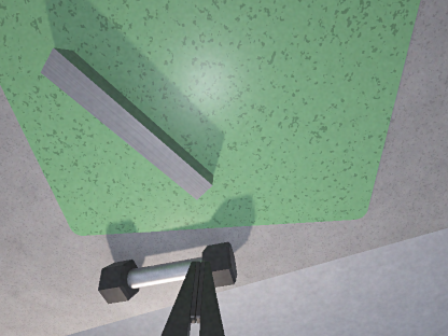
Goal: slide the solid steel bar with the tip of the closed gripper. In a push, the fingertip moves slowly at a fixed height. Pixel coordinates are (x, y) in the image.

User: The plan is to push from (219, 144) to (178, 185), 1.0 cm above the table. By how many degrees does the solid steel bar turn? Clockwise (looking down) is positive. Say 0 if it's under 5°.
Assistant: 23
